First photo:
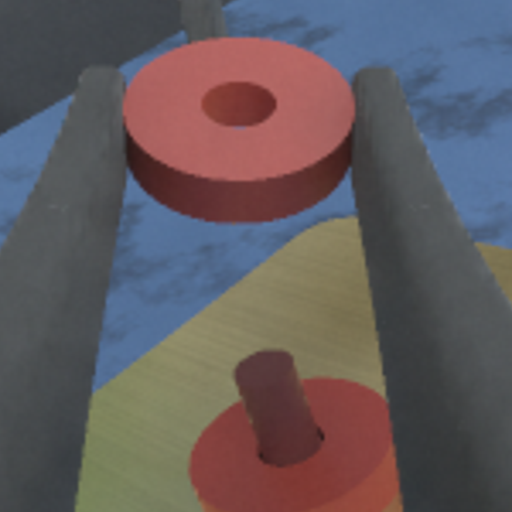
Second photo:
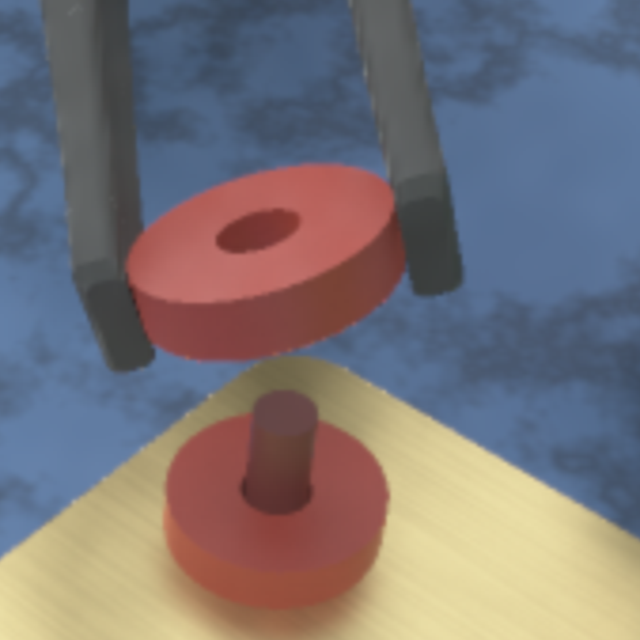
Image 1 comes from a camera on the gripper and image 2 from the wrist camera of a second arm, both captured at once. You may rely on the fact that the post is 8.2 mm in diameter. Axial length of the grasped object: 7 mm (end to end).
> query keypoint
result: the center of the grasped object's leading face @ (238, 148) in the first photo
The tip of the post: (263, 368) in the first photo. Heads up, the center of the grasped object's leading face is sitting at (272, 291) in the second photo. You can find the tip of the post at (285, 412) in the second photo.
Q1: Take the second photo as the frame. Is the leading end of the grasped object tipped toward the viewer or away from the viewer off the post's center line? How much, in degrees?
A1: 11° toward

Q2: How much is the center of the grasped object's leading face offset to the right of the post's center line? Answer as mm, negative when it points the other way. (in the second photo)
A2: -2.9

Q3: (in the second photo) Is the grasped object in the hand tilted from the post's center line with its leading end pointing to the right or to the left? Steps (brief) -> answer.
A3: Leading end at (272, 291)
10 mm back along its center line: (251, 206)
If it were straight, that would be at (280, 215)
The difference has a component of 29.8 px to the left
At about 9.73 px/mm, that's 29.8 / 9.73 = 3.1 mm
Its tail end leans asin(3.1 / 10) = 18° that way, so its leading end points to the right
Final answer: right

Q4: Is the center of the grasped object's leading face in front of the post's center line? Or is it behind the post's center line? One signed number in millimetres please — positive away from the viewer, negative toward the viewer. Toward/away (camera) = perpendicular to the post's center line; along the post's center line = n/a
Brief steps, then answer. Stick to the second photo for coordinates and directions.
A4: The second photo: leading end at (272, 291), post at (285, 412)
The first photo: leading end at (238, 148), post at (263, 368)
Let g be the gap along the axis, d the offset away from the second photo's camera, and s the offset to the right in the second photo
s ≈ -2.9 mm
In the second photo it looks 12.7 mm out along the axis: 0.73 g + 0.69 d + 0.01 s = 12.7
In the first photo it looks 27.1 mm out along the axis: 0.82 g - 0.54 d + 0.2 s = 27.1
Solving: g = 27.1 mm, d = -10.2 mm
Final answer: -10.2
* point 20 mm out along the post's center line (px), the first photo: (219, 242)
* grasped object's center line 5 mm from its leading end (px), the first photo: (238, 117)
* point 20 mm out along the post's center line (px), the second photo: (300, 283)
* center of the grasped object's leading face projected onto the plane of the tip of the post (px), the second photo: (255, 469)
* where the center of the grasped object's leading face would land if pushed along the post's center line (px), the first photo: (294, 319)

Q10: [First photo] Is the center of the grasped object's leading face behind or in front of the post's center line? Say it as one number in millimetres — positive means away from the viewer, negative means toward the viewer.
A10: +8.7

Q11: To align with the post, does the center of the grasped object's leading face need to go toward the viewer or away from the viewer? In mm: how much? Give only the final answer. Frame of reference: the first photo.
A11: 8.7 mm toward

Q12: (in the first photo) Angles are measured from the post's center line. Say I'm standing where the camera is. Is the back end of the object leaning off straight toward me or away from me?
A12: Toward

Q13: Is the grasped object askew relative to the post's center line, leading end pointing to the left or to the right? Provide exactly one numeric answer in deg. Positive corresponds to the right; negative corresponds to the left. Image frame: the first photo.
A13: -13

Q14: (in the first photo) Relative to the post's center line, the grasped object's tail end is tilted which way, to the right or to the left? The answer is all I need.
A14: right
